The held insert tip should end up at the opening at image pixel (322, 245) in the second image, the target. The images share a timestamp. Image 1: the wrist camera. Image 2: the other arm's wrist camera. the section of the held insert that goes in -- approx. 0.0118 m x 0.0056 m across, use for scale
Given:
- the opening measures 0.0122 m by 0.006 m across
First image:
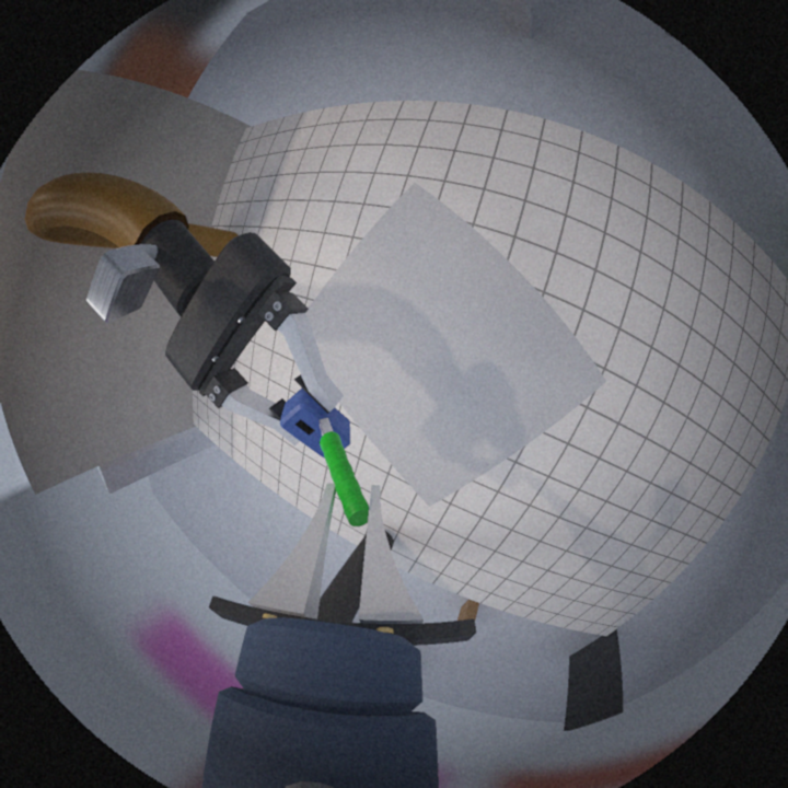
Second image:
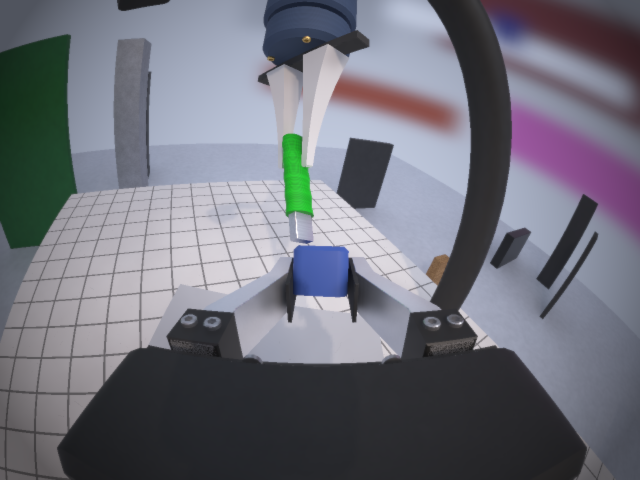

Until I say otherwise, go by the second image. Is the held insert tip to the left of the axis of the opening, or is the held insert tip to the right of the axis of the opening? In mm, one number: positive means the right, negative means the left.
-10
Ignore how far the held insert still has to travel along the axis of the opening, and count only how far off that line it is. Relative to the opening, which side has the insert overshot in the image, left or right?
Left
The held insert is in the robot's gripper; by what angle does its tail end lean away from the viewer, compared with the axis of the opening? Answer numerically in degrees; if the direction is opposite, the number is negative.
15
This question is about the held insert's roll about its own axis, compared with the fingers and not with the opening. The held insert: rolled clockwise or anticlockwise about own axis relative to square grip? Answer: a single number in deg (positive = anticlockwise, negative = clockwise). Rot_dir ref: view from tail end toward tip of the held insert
-2
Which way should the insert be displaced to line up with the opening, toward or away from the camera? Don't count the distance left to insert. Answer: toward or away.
toward
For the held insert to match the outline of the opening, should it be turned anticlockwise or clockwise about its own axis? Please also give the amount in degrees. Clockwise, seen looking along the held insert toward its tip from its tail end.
38 deg anticlockwise
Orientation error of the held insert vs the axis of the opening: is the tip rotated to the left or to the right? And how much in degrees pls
7 deg right
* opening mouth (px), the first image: [305, 427]
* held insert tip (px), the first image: [324, 425]
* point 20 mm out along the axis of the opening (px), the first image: [301, 450]
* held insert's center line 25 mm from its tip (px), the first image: [335, 456]
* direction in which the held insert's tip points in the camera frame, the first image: [-0.40, -0.57, 0.71]
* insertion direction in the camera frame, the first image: [-0.14, -0.54, 0.83]
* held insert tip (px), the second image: [302, 241]
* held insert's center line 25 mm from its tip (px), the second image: [298, 197]
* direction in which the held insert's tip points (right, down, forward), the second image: [0.11, 0.95, -0.31]
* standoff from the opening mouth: 2 mm
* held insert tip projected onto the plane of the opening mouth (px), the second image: [302, 245]
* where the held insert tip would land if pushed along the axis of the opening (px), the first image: [324, 423]
